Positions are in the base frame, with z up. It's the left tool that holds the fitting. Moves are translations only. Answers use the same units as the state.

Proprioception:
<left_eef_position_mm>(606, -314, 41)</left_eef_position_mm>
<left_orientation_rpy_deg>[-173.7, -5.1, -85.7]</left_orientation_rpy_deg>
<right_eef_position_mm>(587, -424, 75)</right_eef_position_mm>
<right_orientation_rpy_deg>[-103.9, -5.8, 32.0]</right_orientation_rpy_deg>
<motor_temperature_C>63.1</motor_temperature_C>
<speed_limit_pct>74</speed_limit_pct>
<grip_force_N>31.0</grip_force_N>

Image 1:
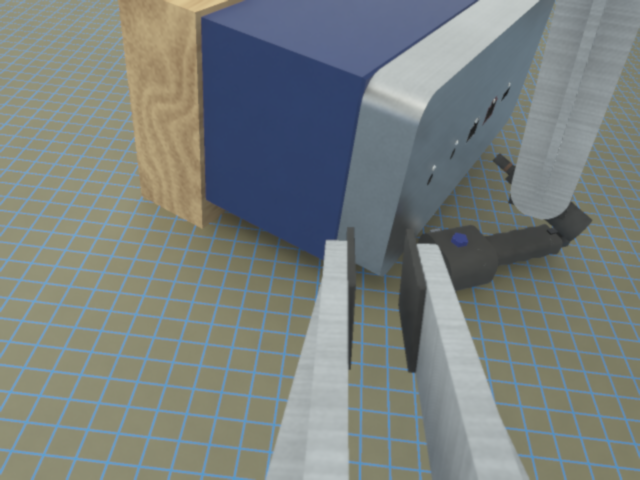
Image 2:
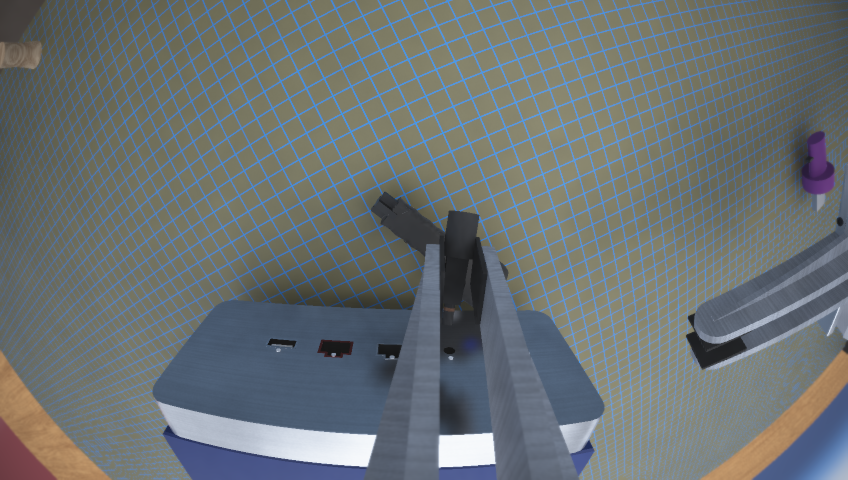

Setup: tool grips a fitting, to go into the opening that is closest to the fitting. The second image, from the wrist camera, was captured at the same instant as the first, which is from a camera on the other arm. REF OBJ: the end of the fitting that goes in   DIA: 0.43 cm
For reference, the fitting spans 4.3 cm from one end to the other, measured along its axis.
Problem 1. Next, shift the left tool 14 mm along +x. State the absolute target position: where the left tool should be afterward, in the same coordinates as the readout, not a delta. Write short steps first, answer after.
Now at (606, -314, 41)
Move by (14, 0, 0)
x: 606 + 14 = 620
y: -314 + 0 = -314
z: 41 + 0 = 41
=> (620, -314, 41)
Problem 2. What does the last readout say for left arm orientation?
[-173.7, -5.1, -85.7]
